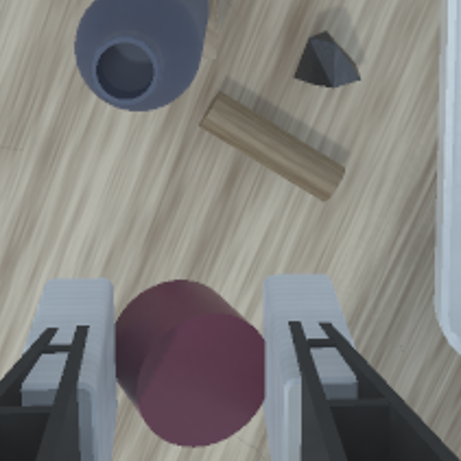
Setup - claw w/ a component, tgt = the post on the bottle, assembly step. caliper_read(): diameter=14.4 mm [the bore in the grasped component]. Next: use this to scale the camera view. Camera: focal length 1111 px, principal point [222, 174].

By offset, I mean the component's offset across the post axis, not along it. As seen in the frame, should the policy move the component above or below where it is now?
Above
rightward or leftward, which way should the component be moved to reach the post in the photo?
leftward
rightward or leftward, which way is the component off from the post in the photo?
rightward
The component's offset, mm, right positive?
10.4 mm
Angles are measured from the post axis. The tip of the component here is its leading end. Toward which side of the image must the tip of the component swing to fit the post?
Right
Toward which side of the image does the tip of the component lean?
Left
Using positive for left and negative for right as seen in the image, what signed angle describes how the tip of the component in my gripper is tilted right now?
22°
